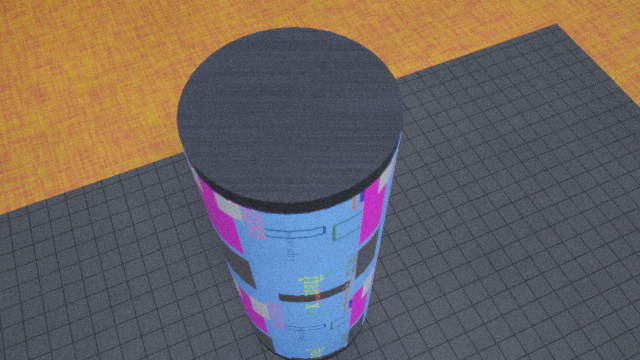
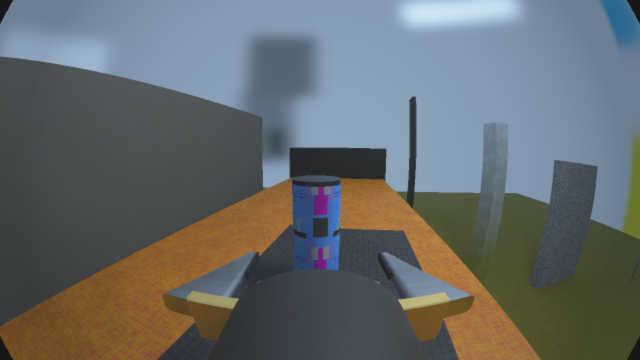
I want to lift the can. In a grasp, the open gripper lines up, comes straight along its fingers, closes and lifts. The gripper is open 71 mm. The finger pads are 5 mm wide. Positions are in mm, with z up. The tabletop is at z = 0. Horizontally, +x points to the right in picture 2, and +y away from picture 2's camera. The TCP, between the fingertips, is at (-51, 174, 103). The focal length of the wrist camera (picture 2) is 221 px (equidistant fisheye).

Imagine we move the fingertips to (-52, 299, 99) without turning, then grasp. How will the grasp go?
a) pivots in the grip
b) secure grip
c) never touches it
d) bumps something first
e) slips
b

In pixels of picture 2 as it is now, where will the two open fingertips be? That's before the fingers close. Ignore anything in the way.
(287, 208) and (350, 208)

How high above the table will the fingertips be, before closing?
99 mm
